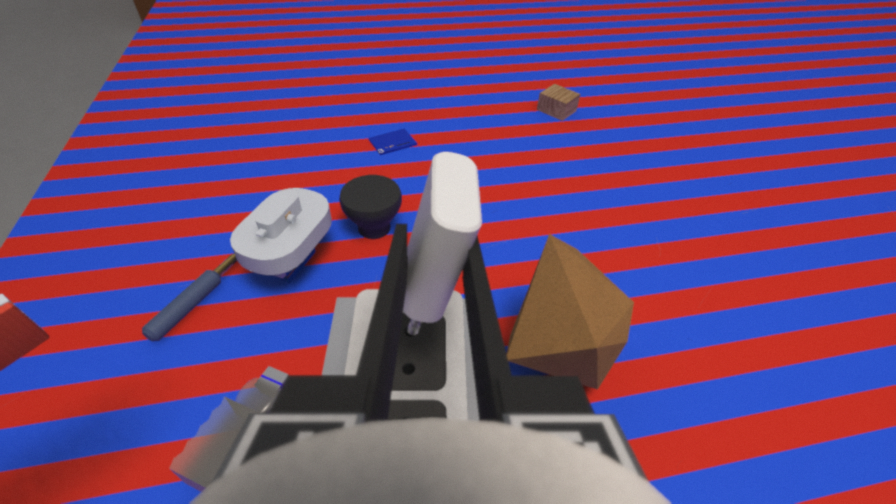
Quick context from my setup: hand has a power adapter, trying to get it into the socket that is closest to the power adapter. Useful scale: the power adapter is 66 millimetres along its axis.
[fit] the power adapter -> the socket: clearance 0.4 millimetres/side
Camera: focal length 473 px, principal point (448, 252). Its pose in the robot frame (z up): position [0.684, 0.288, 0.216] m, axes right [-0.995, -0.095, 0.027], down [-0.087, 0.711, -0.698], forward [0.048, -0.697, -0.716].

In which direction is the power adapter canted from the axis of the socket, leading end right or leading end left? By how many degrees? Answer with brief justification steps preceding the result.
Leading end at (413, 311)
50 mm back along its center line: (443, 223)
If it were straight, that would be at (409, 219)
The difference has a component of 34.0 px right
At about 3.0 px/mm, that's 34.0 / 3.0 = 11.3 mm
Its upper end leans asin(11.3 / 50) = 13° that way, so its leading end points left
Answer: 13 deg left
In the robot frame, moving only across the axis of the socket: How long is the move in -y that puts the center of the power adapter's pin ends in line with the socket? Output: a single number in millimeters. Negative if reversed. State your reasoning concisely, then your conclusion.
Move right ≈ -2.4 mm, along [-0.98, -0.19, 0.00]
Move away from the camera ≈ -3.3 mm, along [0.19, -0.98, 0.00]
y: -2.4 × -0.19 + -3.3 × -0.98 = 3.7 mm
Answer: -3.7
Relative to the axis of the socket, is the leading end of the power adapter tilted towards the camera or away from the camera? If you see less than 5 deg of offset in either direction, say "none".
none
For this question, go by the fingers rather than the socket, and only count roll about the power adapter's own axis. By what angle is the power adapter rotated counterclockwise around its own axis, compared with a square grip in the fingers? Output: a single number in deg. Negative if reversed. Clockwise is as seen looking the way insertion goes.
0
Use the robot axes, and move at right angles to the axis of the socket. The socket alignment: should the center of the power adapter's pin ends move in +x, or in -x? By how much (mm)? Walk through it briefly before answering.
Move right ≈ -2.4 mm, along [-0.98, -0.19, 0.00]
Move away from the camera ≈ -3.3 mm, along [0.19, -0.98, 0.00]
x: -2.4 × -0.98 + -3.3 × 0.19 = 1.7 mm
Answer: 1.7 mm +x
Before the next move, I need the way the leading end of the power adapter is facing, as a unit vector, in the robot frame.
[0.23, 0.02, -0.97]
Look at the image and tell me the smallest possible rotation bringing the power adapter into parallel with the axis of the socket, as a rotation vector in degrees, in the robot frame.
[-1, 13, 0]
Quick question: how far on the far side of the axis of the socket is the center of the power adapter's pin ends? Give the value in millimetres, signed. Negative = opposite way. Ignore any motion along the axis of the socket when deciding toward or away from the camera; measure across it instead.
3.3
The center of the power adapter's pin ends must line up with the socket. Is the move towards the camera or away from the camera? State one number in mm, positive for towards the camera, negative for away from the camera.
3.3
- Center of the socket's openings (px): (409, 349)
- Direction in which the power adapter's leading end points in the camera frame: [-0.25, 0.67, 0.70]
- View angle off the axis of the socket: 33 deg
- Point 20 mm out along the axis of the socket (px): (408, 322)
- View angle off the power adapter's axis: 38 deg
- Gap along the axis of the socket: 22.6 mm
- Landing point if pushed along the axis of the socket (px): (414, 342)
